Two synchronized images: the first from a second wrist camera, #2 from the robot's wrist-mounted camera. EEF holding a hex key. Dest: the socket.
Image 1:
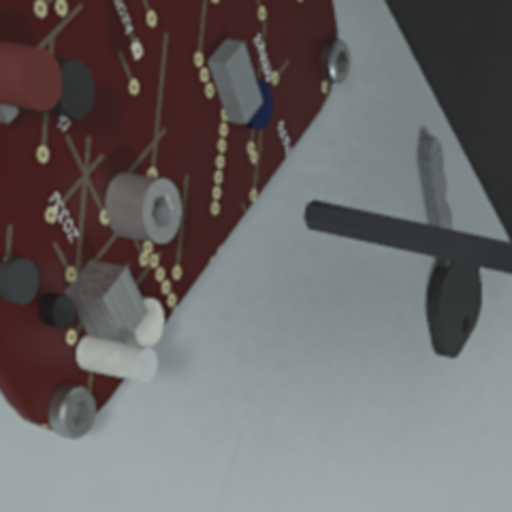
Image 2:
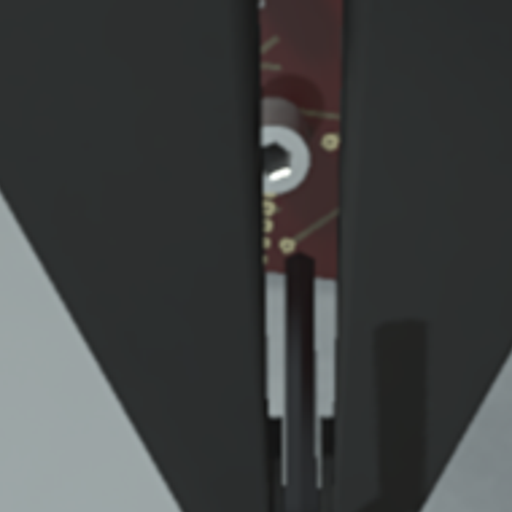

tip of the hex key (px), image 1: (309, 214)
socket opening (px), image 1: (162, 211)
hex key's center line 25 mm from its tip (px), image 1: (493, 254)
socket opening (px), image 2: (273, 160)
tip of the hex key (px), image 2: (299, 264)
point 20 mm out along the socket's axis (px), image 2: (274, 269)
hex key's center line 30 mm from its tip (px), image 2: (300, 470)
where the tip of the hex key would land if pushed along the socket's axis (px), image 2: (296, 151)
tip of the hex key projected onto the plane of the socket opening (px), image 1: (168, 190)

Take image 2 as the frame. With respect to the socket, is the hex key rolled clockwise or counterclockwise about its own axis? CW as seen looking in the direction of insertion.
counterclockwise

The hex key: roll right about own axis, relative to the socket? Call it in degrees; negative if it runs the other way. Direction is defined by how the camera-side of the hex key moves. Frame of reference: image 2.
-8.4

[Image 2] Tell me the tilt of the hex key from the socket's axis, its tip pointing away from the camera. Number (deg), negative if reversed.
-3.1

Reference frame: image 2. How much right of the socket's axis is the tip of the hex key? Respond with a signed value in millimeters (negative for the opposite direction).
2.8

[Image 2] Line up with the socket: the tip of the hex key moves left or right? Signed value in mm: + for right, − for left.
-2.8

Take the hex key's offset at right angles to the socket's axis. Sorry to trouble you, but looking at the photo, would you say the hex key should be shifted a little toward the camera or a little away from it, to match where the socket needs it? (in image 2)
away

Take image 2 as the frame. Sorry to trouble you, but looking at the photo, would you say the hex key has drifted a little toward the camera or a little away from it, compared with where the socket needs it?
toward

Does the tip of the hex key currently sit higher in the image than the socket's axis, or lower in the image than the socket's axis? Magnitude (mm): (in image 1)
higher, 2.8 mm

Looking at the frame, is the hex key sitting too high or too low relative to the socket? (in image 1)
Too high
